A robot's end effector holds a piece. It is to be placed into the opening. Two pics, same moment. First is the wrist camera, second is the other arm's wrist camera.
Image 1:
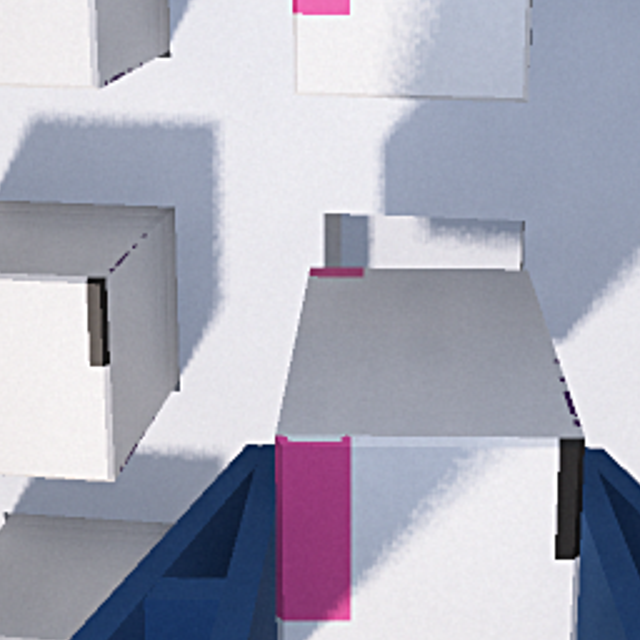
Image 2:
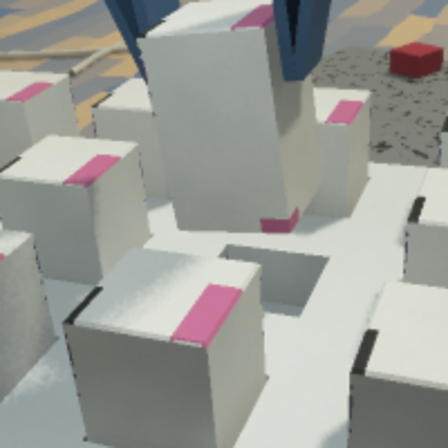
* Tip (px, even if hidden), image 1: [417, 368]
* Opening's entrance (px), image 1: [422, 312]
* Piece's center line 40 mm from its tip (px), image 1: [426, 548]
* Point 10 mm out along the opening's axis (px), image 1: [416, 339]
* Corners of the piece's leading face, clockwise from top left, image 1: [315, 270], [521, 272], [515, 463], [316, 461]
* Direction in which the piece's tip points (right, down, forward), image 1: [0.00, -0.18, 0.98]
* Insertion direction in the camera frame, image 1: [0.09, -0.19, 0.98]
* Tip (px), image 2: [252, 206]
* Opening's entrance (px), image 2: [260, 277]
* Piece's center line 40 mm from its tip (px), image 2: [226, 37]
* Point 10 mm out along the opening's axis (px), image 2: [258, 243]
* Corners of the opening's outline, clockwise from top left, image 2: [227, 243], [330, 256], [299, 317], [185, 300]
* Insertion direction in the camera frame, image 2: [0.06, 0.84, 0.54]
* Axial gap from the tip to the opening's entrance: 20.1 mm
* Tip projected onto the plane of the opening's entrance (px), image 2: [256, 278]
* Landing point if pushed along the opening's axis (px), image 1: [427, 309]
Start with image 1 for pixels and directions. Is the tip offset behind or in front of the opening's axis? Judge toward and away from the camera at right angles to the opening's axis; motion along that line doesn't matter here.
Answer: In front
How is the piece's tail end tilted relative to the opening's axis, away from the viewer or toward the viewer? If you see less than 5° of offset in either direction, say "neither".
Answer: neither
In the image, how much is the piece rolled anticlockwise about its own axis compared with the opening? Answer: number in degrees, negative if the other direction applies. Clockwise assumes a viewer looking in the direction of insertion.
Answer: 0
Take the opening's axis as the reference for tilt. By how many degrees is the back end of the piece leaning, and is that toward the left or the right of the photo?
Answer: 5°, toward the right.
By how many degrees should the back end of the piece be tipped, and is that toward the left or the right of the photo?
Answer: 5°, toward the left.
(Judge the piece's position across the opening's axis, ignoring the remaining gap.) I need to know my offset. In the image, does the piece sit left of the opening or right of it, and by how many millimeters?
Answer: Right of it, 0.8 mm
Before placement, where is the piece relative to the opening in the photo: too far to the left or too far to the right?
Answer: It's too far to the right.
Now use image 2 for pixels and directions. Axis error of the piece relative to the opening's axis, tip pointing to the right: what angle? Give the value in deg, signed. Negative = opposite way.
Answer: +5
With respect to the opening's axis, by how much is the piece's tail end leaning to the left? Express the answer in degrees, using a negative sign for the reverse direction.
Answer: +5
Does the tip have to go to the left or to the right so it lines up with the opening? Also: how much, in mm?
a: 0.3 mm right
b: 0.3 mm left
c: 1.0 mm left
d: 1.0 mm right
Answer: d
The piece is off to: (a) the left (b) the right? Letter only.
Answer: a
